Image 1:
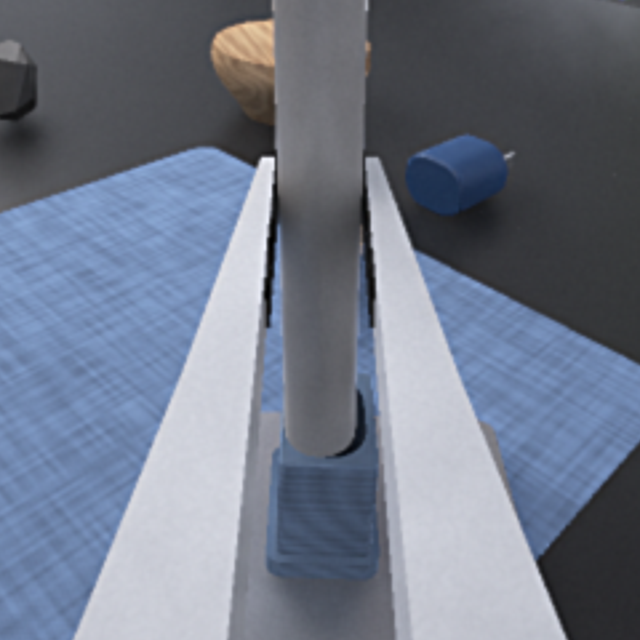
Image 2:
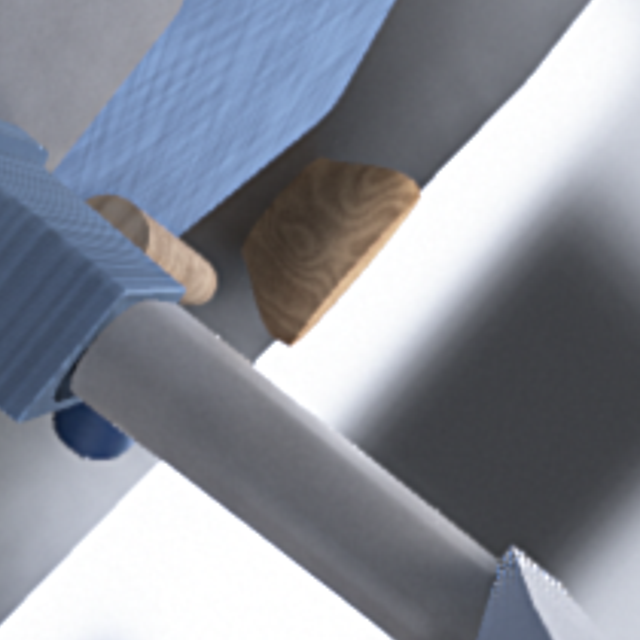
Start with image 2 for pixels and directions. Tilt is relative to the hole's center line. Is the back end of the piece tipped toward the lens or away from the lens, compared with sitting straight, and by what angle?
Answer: Toward the lens, 7°
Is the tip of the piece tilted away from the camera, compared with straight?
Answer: Yes
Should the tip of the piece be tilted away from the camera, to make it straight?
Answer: No
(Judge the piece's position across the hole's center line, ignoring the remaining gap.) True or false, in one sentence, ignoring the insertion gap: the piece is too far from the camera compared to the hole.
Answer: False, it is not too far from the camera.
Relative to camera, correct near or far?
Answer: Far
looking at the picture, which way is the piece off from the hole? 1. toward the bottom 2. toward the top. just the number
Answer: 2
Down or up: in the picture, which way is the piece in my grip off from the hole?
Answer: up
